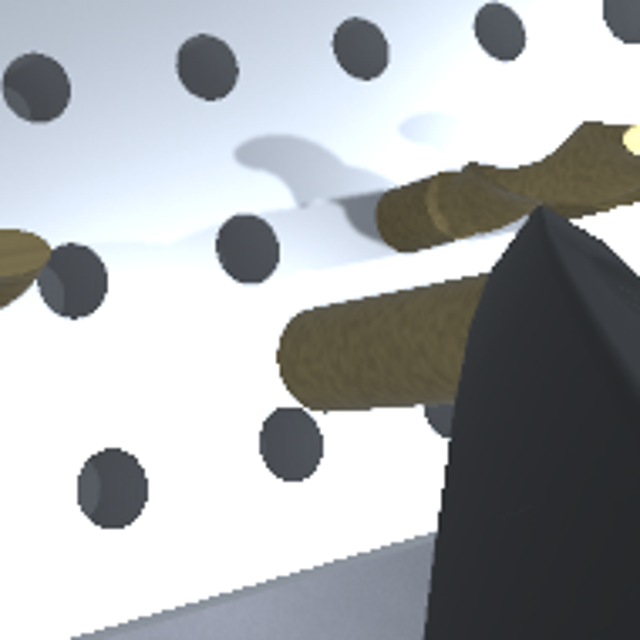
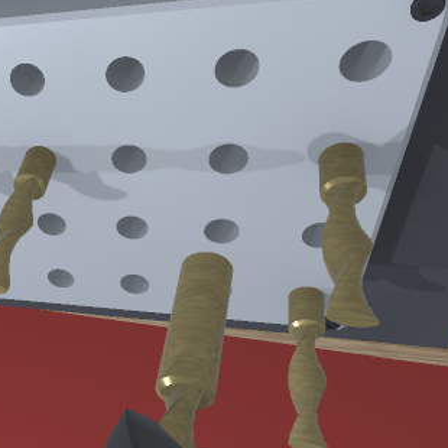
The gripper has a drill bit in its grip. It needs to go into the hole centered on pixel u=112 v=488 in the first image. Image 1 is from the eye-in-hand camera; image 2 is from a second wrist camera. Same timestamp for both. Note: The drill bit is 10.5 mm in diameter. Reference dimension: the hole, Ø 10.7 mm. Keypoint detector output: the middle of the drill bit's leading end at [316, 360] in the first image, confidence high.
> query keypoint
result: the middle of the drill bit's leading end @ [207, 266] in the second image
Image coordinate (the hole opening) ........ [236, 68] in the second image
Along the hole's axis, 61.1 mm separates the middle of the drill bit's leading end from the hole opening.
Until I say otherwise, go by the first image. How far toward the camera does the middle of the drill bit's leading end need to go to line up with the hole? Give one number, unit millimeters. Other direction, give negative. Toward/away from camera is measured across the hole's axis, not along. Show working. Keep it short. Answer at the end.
The first image: leading end at [316, 360], hole at [112, 488]
The second image: leading end at [207, 266], hole at [236, 68]
Let g be the gap along the axis, d the offset away from the first image's camera, and s the offset downward in the first image
s ≈ -12.2 mm
In the first image it looks 21.0 mm out along the axis: 0.35 g + 0.93 d + 0.08 s = 21.0
In the second image it looks 40.2 mm out along the axis: 0.48 g - 0.1 d - 0.87 s = 40.2
Solving: g = 61.7 mm, d = 0.4 mm
Answer: 0.4
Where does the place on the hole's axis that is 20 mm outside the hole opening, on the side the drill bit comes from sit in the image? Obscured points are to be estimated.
[169, 488]
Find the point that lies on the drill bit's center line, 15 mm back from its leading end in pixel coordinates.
[398, 348]
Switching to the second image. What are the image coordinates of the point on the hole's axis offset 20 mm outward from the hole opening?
[232, 111]
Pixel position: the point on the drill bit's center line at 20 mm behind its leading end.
[194, 335]
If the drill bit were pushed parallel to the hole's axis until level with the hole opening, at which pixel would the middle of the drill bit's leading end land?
[225, 109]
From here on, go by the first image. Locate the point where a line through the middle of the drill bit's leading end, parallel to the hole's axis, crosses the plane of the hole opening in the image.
[107, 396]
